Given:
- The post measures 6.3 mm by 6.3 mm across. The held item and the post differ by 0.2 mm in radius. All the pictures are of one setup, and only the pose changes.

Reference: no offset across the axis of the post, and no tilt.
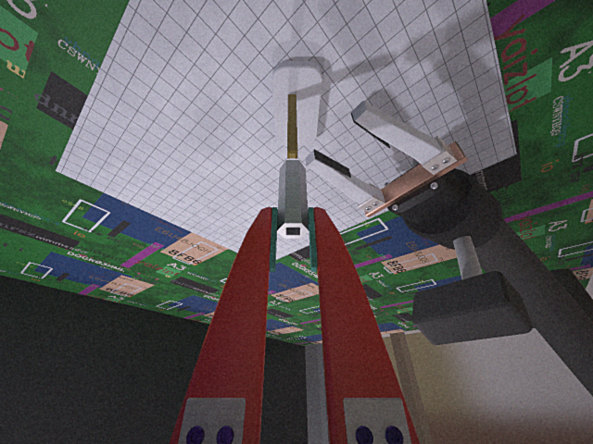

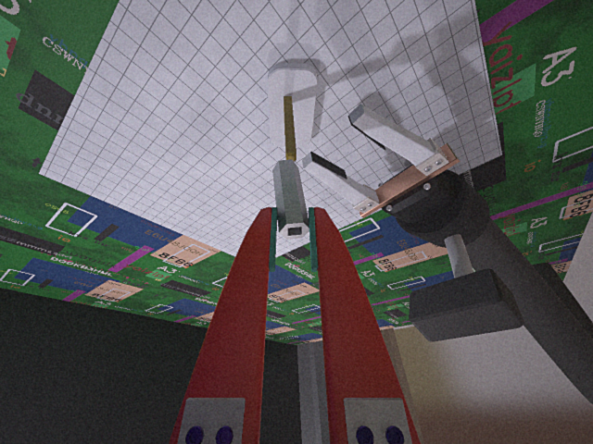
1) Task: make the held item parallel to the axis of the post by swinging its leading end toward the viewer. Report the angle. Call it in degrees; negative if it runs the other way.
0
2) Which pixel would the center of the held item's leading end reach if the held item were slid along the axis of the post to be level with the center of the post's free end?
(285, 157)
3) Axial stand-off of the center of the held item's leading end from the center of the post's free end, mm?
10.0 mm

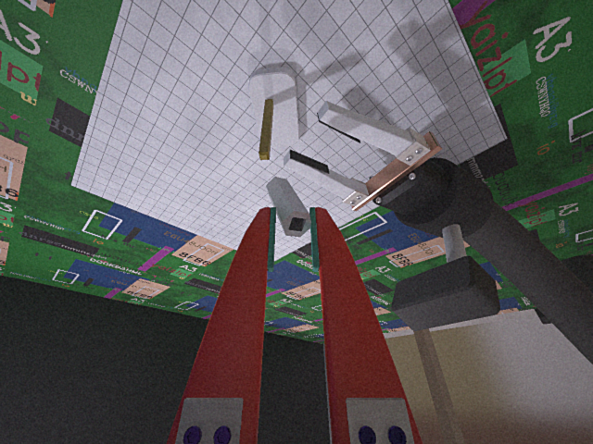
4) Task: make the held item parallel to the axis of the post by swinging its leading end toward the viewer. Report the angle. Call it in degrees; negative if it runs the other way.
24
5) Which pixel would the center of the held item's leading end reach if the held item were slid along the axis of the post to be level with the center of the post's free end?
(278, 161)
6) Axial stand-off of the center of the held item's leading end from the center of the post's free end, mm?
23.5 mm

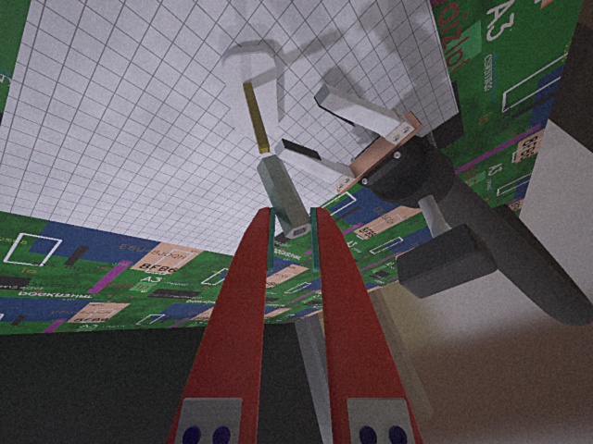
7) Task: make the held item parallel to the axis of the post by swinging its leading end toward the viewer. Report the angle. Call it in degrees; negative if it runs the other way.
-8
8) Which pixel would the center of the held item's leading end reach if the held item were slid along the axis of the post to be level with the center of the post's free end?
(264, 147)
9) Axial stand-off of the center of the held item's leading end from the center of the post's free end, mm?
13.6 mm

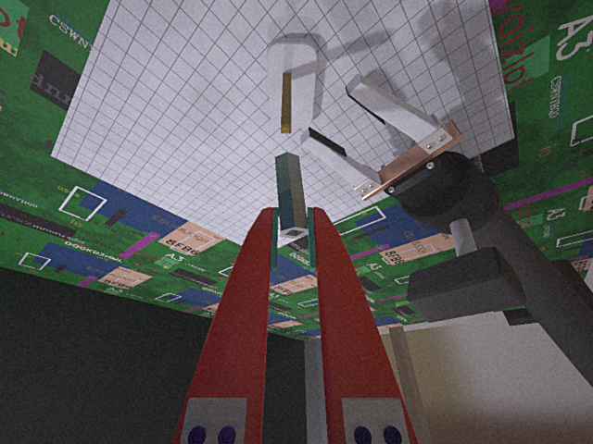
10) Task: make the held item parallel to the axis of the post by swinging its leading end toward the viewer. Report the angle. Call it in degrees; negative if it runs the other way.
-11
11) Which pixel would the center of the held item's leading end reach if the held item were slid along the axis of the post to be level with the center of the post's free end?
(287, 135)
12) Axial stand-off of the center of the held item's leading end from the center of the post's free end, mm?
22.8 mm

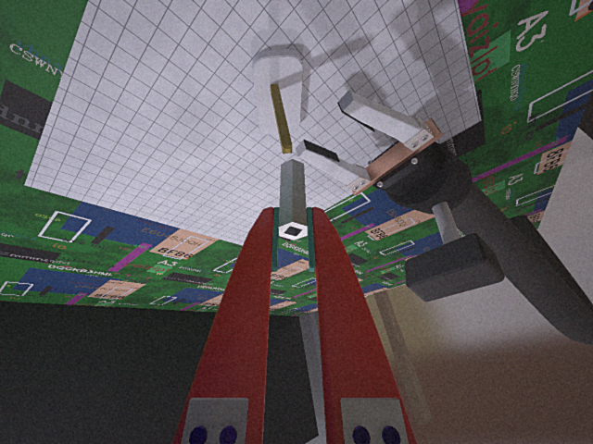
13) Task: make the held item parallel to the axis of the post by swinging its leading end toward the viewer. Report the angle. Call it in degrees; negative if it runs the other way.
7
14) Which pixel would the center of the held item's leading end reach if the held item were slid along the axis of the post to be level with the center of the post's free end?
(287, 146)
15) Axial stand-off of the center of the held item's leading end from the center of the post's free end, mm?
18.1 mm

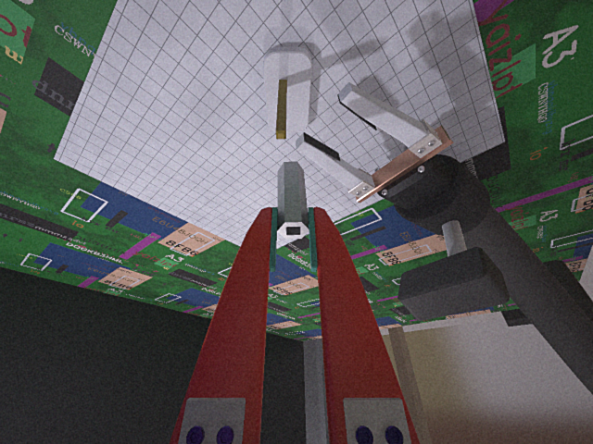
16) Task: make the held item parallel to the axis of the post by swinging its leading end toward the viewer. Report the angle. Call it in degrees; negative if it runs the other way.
2
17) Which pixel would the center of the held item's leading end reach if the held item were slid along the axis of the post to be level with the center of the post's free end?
(290, 142)
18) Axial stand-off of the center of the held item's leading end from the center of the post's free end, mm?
25.3 mm

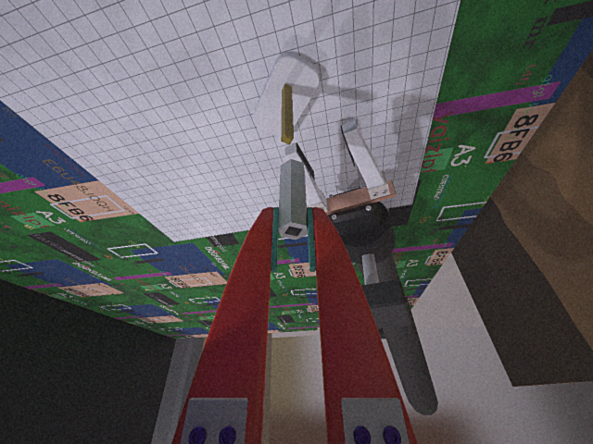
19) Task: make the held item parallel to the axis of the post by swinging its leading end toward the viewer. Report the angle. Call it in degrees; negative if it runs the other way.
0
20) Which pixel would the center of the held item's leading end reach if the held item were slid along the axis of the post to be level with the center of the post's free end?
(292, 141)
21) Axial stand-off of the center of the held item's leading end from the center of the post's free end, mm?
25.6 mm
